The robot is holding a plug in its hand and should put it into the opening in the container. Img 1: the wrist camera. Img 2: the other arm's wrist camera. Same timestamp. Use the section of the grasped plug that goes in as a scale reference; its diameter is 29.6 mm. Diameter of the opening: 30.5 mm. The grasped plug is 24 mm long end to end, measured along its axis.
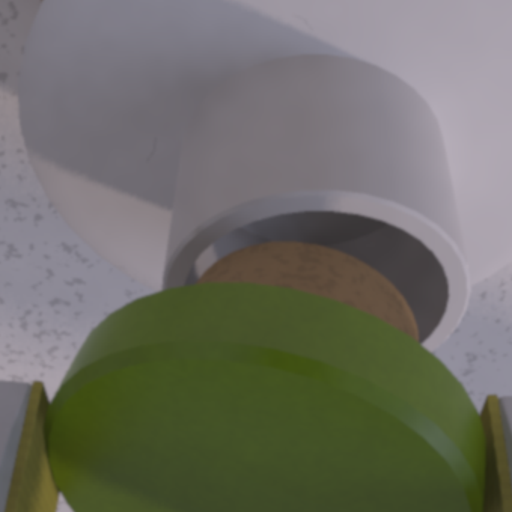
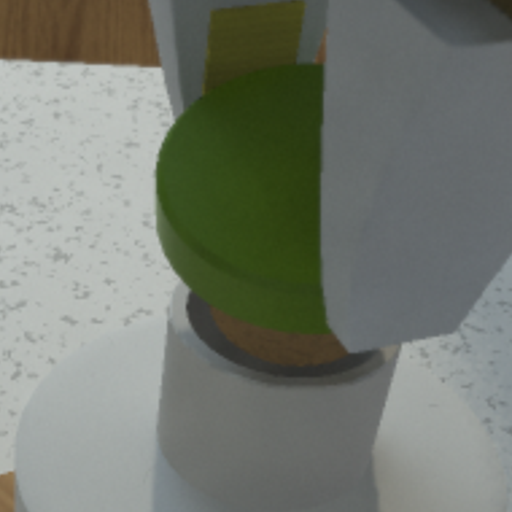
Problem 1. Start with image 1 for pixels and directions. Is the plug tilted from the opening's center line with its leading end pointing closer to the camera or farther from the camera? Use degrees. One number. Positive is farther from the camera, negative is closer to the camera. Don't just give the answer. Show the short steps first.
If it were straight, the plug would be seen about 53° from end-on
It's seen about 44° from end-on
Its back end leans 53 - 44 = 9° closer to the camera, so its leading end points farther from the camera
=> 9
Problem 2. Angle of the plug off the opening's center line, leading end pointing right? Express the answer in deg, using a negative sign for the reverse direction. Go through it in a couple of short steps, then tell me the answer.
Leading end at (301, 335)
20 mm back along its center line: (262, 476)
If it were straight, that would be at (300, 497)
The difference has a component of 37.8 px left
At about 10.49 px/mm, that's 37.8 / 10.49 = 3.6 mm
Its back end leans asin(3.6 / 20) = 10° that way, so its leading end points right
=> 10
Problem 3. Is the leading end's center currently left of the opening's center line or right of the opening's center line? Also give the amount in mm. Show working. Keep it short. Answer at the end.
Leading end at (301, 335), opening at (316, 305)
Gap along the axis ≈ 4.5 mm
Pushed straight in, it lands at (300, 304)
Its miss has a component of 15.5 px left
Scale that way ≈ 8.76 px/mm
Offset = 15.5 / 8.76 = 1.8 mm
=> left, 1.8 mm
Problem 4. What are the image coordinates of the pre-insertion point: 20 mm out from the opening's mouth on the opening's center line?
(318, 458)
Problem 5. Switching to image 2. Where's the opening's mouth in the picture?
(286, 313)
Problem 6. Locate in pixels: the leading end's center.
(296, 295)
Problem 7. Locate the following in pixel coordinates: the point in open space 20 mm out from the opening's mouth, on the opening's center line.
(309, 193)
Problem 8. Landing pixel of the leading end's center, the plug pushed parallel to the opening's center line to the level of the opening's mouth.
(291, 320)
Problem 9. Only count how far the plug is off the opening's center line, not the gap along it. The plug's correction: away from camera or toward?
Away from the camera.
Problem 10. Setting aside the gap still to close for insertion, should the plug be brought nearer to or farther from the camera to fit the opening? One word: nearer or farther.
farther
